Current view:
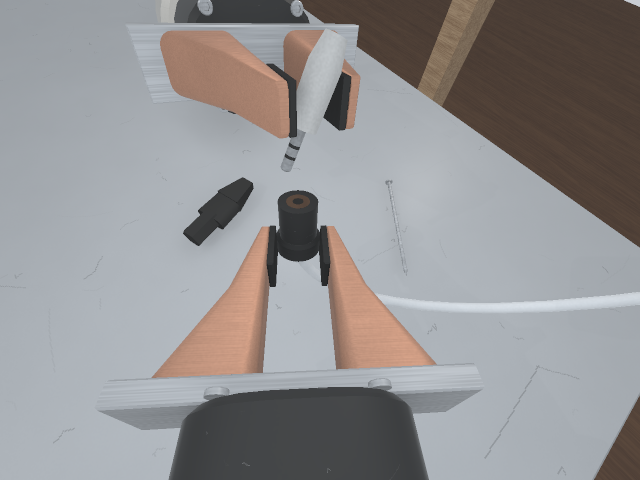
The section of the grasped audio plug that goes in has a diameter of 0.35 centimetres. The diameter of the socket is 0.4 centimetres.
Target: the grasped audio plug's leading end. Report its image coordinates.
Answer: x=285, y=170
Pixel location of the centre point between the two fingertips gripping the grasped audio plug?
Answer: x=320, y=108
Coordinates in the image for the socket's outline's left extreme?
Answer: x=292, y=201
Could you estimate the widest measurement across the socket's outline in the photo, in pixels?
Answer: 11
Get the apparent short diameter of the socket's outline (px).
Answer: 6
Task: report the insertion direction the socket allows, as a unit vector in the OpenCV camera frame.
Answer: [-0.04, 0.73, 0.68]
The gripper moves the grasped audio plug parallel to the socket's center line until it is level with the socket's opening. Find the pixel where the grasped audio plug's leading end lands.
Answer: x=286, y=207
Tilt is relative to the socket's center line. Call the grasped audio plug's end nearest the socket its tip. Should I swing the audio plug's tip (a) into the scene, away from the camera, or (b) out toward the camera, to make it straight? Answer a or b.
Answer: a
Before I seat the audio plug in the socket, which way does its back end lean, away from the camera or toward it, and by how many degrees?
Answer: Away from the camera, by 9 degrees.
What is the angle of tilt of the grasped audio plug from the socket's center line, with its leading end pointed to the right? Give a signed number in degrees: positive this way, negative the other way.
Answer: -22
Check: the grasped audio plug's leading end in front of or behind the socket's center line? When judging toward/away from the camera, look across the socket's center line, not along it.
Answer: in front
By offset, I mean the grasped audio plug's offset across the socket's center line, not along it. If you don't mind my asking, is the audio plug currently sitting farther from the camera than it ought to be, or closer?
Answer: closer
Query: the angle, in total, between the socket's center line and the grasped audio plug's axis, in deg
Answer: 24
